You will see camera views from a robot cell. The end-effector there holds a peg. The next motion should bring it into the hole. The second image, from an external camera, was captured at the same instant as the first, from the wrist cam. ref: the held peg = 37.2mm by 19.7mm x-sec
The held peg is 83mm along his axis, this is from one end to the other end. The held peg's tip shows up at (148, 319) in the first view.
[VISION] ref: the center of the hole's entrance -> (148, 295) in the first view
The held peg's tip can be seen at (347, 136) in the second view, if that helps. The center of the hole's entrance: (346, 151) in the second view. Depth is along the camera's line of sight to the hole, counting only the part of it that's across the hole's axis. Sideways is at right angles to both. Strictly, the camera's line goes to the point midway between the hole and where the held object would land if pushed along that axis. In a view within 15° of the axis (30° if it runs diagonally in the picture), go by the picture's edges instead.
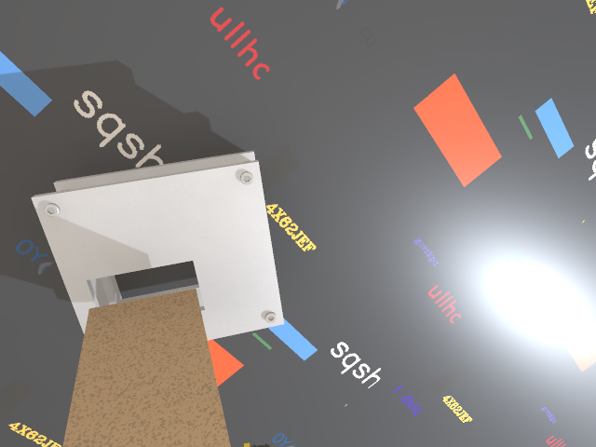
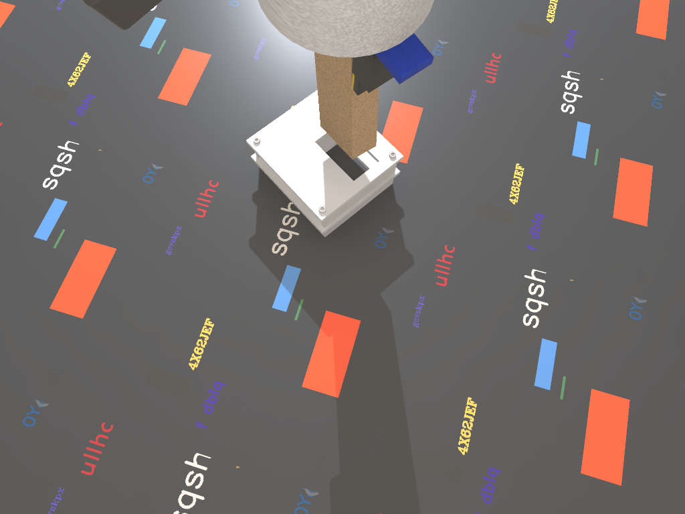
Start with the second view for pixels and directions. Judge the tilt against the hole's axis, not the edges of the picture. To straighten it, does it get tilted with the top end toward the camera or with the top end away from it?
Top toward

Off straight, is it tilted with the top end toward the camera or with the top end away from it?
Top away

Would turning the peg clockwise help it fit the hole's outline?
No.

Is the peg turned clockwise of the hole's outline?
Yes.

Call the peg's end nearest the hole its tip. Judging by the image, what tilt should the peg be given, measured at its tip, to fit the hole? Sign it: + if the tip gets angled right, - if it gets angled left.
-2°

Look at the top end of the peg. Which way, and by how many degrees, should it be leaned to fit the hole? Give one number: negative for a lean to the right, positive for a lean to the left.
-2°

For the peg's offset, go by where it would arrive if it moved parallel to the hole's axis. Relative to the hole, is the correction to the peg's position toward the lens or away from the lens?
Toward the lens

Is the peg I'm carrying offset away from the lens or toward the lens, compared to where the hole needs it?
It's offset away from the lens.

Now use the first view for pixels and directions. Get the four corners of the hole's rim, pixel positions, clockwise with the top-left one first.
(86, 280), (192, 260), (205, 310), (104, 330)

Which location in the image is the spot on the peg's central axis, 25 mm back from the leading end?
(150, 365)

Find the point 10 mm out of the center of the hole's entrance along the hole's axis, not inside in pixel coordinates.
(144, 309)

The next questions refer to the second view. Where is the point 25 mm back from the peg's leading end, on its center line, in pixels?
(347, 108)

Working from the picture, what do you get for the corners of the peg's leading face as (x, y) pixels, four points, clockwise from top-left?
(320, 126), (343, 113), (376, 146), (352, 159)

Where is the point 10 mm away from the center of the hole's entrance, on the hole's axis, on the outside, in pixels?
(347, 143)

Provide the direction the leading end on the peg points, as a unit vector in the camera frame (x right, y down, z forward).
[0.02, 0.51, 0.86]

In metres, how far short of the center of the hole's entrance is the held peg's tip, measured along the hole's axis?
0.0142 m

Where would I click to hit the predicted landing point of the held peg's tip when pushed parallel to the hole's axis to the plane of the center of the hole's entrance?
(347, 147)

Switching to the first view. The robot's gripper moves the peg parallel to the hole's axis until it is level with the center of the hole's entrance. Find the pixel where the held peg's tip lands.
(154, 299)

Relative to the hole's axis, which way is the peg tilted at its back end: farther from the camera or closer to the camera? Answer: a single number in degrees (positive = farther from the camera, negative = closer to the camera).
0
